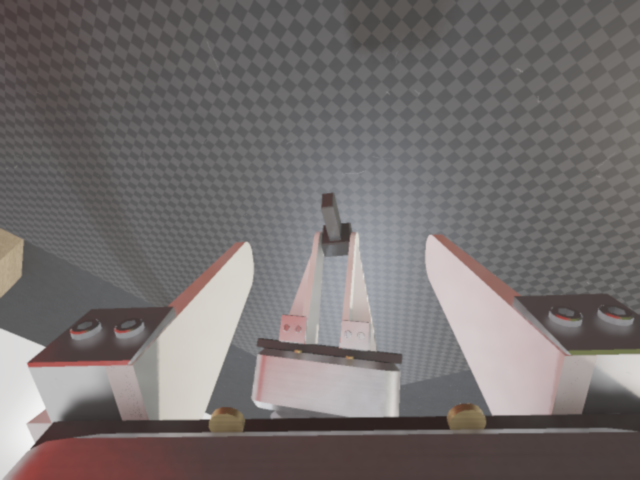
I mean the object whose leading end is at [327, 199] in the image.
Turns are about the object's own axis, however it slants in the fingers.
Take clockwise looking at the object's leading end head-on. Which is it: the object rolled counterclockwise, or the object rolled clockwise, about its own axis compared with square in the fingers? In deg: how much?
8° counterclockwise

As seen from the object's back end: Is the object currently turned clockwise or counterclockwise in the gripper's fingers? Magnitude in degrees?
8° clockwise
